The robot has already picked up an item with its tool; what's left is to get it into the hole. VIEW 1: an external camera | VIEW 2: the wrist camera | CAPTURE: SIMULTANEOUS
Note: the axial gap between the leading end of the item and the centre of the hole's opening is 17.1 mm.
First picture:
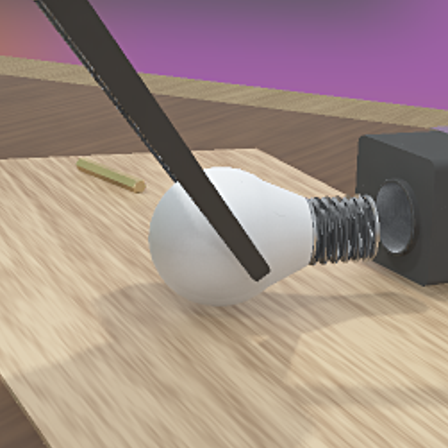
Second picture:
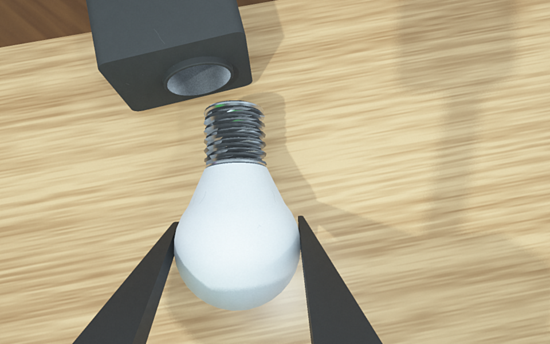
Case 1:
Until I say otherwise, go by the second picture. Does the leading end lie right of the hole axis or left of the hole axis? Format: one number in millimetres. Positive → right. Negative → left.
+11.4
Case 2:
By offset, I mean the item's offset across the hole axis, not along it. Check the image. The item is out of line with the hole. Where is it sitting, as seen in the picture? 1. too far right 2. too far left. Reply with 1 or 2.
1
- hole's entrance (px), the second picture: [199, 80]
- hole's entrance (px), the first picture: [393, 217]
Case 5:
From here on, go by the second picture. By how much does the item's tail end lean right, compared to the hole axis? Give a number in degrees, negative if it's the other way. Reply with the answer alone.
-11.4
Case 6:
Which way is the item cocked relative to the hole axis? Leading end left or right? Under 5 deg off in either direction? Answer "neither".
right
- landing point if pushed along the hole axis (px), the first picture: [408, 223]
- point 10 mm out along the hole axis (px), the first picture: [370, 219]
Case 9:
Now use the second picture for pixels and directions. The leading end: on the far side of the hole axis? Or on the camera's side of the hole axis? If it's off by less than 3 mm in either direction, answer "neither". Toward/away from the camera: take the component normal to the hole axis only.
neither
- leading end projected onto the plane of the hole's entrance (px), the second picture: [225, 74]
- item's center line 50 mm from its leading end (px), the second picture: [237, 229]
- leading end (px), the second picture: [234, 110]
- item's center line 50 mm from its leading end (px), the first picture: [238, 235]
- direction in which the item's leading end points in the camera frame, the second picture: [-0.05, -0.97, 0.23]
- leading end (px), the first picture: [370, 227]
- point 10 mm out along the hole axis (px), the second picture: [204, 102]
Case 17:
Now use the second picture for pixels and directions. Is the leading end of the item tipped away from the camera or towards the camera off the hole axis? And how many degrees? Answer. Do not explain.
towards, 1.4 deg
